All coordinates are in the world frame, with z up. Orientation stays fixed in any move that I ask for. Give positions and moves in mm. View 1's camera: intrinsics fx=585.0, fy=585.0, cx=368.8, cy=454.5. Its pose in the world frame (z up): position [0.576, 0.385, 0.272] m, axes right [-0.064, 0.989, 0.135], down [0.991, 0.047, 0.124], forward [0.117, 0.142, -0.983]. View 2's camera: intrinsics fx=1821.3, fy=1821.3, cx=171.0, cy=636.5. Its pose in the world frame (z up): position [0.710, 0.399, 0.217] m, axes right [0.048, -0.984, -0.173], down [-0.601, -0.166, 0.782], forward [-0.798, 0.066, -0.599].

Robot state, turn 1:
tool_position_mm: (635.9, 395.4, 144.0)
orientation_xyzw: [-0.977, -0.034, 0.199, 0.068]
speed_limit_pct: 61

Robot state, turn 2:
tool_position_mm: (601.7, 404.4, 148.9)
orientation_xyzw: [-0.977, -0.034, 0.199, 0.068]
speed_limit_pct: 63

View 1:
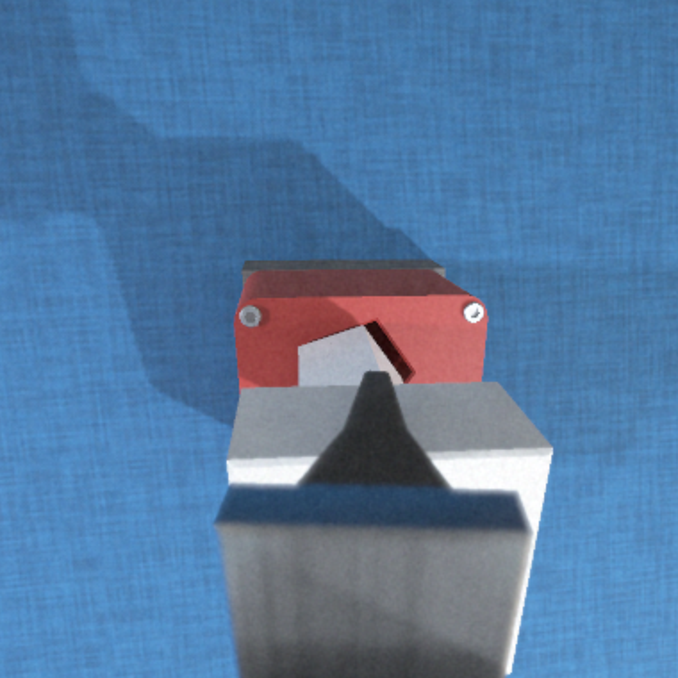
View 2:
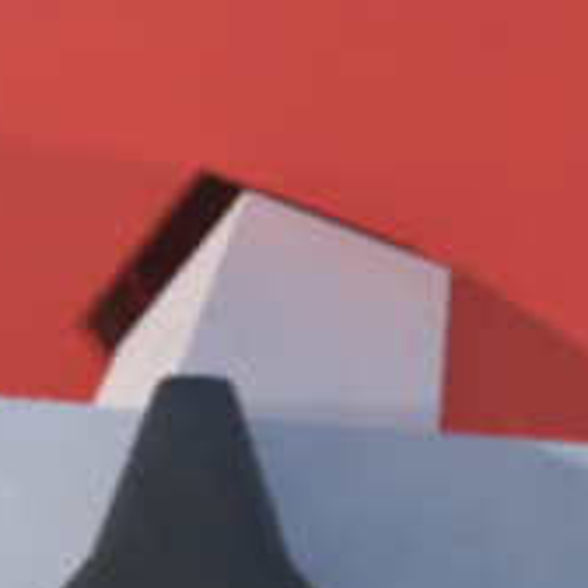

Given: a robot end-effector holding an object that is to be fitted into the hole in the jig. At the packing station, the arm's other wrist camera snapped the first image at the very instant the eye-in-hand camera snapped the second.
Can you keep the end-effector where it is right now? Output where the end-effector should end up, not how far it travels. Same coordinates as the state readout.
(601.7, 404.4, 148.9)
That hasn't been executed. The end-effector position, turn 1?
(635.9, 395.4, 144.0)
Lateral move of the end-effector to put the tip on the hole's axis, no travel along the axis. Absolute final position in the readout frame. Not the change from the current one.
(601.3, 409.3, 148.9)
